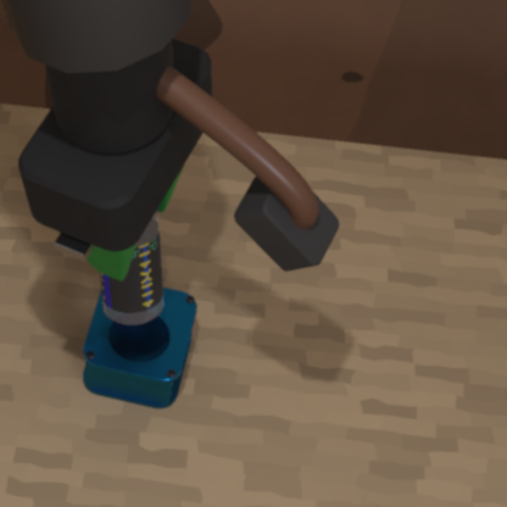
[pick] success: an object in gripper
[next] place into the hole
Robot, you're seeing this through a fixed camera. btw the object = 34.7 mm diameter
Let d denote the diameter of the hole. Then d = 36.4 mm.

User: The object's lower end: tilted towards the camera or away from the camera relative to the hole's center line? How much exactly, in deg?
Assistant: towards, 17.8°
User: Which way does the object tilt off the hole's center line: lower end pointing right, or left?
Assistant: right
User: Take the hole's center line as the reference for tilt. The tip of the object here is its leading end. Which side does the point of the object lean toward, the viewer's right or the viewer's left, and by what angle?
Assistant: The viewer's right, 8.0°
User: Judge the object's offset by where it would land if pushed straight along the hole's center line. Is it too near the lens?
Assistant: No
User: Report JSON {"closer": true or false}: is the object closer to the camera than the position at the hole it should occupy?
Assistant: {"closer": false}
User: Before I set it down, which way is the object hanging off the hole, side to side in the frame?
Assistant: Left
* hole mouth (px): [139, 335]
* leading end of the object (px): [133, 308]
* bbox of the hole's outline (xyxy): [108, 310, 170, 362]
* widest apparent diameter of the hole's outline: 62 px
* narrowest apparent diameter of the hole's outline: 52 px
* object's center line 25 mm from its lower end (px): [131, 272]
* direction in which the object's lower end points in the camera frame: [0.08, 0.73, 0.68]
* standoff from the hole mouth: 17.1 mm
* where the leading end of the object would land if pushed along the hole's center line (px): [132, 324]
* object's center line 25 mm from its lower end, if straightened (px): [136, 282]
